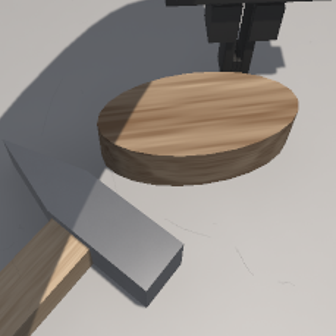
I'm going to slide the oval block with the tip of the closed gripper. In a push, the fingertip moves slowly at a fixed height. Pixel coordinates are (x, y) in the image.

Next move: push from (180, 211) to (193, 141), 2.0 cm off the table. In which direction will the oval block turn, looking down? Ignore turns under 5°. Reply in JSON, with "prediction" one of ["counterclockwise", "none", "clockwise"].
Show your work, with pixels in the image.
In the image, it goes mostly up.
The center of mass is at (196, 128).
The push's line passes through the center of mass.
Pushing up, through the center of mass, slides it with almost no turn.
Answer: {"prediction": "none"}
